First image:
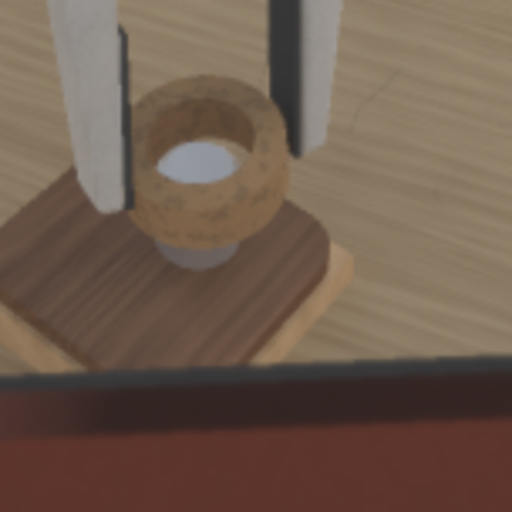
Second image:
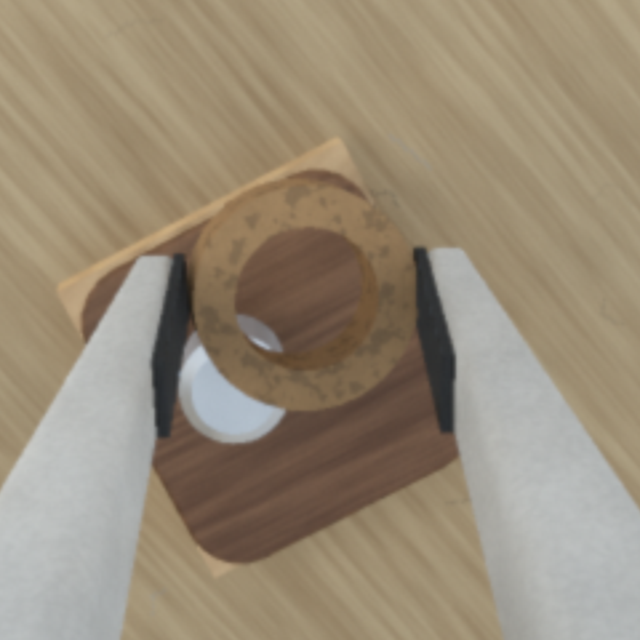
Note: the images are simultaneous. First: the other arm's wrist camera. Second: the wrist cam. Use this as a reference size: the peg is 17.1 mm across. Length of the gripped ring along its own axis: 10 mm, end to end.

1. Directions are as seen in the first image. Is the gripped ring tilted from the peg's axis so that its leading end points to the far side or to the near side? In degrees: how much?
Far side, 2°

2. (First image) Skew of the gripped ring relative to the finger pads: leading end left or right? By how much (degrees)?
Right, 10°

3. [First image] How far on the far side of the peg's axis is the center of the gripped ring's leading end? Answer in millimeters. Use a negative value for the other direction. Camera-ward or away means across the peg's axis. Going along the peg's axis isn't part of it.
-21.5
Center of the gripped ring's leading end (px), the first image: (205, 179)
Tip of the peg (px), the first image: (199, 167)
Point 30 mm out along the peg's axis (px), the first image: (203, 50)
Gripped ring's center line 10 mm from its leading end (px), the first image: (200, 139)
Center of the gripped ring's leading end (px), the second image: (293, 285)
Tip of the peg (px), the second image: (234, 392)
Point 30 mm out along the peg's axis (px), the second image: (236, 450)
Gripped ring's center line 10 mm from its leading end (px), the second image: (307, 299)
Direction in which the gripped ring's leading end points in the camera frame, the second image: [-0.10, -0.12, 0.99]
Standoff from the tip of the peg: 20.1 mm
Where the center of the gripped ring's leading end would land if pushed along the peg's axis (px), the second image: (286, 262)
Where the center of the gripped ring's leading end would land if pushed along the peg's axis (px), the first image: (202, 258)

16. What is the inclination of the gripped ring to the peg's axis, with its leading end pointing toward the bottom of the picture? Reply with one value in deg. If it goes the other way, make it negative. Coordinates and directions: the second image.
0
